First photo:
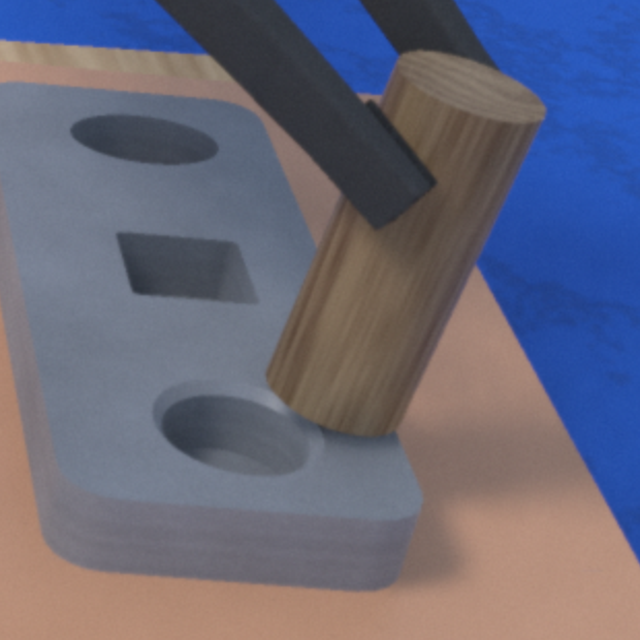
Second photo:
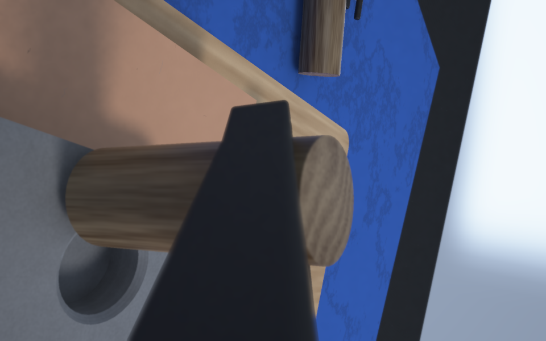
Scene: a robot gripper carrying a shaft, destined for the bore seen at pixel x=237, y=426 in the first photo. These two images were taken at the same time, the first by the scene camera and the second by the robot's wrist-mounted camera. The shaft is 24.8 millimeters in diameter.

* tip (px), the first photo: (333, 395)
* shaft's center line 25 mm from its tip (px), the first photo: (387, 274)
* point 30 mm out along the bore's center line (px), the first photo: (276, 276)
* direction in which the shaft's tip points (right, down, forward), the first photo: [-0.23, 0.82, 0.52]
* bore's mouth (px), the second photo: (106, 267)
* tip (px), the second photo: (108, 196)
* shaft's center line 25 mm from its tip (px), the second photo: (184, 198)
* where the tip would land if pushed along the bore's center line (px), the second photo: (100, 195)
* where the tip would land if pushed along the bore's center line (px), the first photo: (329, 408)
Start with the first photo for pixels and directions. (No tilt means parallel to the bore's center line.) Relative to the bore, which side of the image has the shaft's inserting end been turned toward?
Left
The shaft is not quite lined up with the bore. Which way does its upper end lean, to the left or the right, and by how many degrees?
To the right, 7°
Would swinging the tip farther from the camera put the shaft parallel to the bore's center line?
yes
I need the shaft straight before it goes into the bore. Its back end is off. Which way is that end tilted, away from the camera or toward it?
Away from the camera.
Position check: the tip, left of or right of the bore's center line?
right
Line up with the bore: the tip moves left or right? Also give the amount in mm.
14 mm left
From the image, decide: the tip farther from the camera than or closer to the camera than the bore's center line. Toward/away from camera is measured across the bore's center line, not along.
farther
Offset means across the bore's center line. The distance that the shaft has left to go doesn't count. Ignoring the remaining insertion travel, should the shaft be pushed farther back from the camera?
No.
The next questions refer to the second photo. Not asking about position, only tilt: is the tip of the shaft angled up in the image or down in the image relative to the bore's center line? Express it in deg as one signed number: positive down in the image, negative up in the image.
8
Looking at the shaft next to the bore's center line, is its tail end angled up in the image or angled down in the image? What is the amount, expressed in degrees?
8° up
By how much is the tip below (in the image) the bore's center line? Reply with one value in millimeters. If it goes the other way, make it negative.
-17
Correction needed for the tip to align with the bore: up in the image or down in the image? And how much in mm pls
17 mm down
